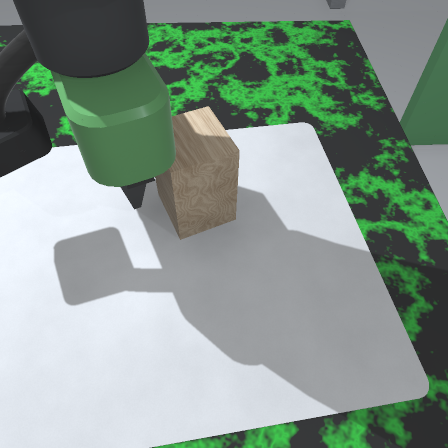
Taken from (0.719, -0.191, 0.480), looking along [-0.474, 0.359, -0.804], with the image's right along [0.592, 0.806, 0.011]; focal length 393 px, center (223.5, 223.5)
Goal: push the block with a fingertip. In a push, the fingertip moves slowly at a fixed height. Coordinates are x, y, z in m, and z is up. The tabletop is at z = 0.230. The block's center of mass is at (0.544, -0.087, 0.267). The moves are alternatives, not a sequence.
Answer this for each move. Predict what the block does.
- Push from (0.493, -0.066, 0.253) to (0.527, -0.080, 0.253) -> It slides along with almost no turn.
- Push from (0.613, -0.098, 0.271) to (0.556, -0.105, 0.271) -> It slides, and turns clockwise by about 20° (seen from above).
